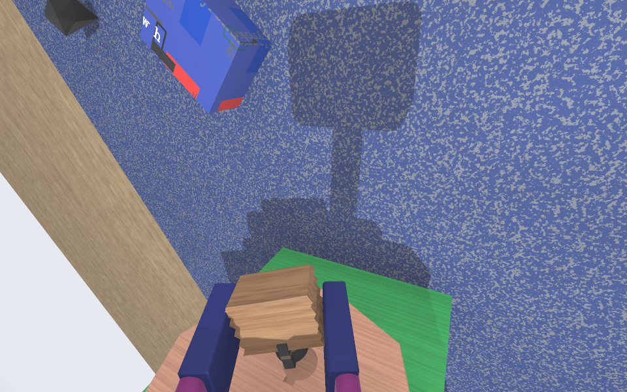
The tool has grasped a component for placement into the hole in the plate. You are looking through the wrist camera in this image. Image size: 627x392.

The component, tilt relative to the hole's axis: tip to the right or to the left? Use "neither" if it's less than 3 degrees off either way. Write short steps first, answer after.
Tip at x=293, y=348
30 mm back along its center line: x=272, y=290
If it were straight, that would be at x=283, y=293
The difference has a component of 10.9 px to the left
At about 2.92 px/mm, that's 10.9 / 2.92 = 3.7 mm
Its back end leans asin(3.7 / 30) = 7° that way, so its tip points to the right
Answer: right

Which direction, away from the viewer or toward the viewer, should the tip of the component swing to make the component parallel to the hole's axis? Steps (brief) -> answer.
If it were straight, the component would be seen about 34° from end-on
It's seen about 41° from end-on
Its back end leans 41 - 34 = 7° away from the viewer, so its tip points toward the viewer
Answer: away

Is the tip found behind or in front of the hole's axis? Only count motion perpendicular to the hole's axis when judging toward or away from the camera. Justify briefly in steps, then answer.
Tip at x=293, y=348, hole at x=300, y=361
Gap along the axis ≈ 11.0 mm
Pushed straight in, it lands at x=296, y=365
Its miss has a component of 3.3 px toward the viewer
Scale that way ≈ 2.39 px/mm
Offset = 3.3 / 2.39 = 1.4 mm
Answer: in front

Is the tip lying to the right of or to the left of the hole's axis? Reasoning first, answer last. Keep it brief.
Tip at x=293, y=348, hole at x=300, y=361
Gap along the axis ≈ 11.0 mm
Pushed straight in, it lands at x=296, y=365
Its miss has a component of 4.0 px to the left
Scale that way ≈ 2.44 px/mm
Offset = 4.0 / 2.44 = 1.6 mm
Answer: left

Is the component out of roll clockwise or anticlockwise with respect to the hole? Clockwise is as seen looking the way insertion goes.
anticlockwise

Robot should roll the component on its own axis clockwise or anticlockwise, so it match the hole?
clockwise
